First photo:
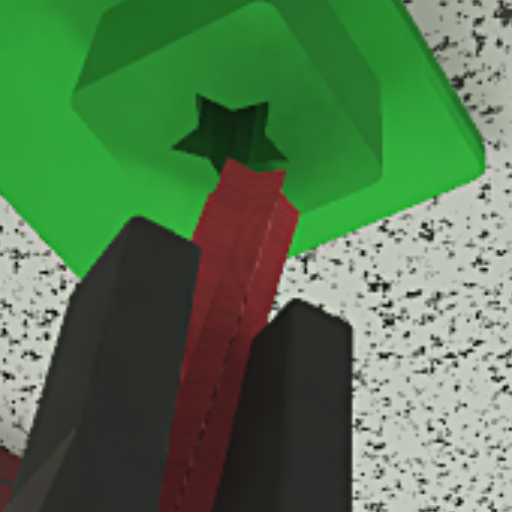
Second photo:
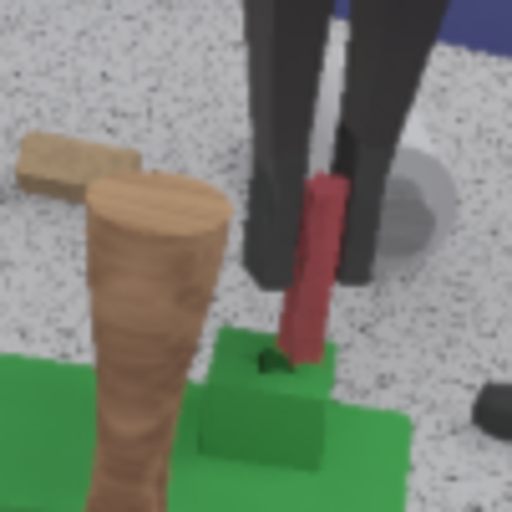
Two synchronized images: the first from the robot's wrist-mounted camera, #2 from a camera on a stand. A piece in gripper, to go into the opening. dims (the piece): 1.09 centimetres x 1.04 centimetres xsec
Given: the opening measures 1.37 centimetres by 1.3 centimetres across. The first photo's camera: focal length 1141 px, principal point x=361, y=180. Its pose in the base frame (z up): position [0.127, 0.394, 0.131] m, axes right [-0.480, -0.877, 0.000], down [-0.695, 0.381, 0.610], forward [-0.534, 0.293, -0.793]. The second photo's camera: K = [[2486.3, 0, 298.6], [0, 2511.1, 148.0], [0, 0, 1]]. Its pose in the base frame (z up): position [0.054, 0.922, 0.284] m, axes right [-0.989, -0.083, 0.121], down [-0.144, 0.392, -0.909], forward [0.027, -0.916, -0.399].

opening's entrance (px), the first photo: x=230, y=138
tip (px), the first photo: x=255, y=192
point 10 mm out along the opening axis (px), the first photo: x=221, y=192
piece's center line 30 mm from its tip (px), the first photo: x=180, y=406
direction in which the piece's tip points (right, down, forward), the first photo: [0.17, -0.68, 0.72]
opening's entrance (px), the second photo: x=273, y=361
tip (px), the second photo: x=302, y=352
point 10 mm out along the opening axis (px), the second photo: x=278, y=320
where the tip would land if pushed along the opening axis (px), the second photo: x=300, y=365
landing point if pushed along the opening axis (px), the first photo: x=257, y=175
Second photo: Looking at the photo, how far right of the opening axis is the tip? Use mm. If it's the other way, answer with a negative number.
6
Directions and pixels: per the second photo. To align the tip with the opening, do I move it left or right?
left
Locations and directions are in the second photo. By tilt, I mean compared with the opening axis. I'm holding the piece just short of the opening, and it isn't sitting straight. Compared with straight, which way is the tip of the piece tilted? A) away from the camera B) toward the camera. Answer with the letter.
A
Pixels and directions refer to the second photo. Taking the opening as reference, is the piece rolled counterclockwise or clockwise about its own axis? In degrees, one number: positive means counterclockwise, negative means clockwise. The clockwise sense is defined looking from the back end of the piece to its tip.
0
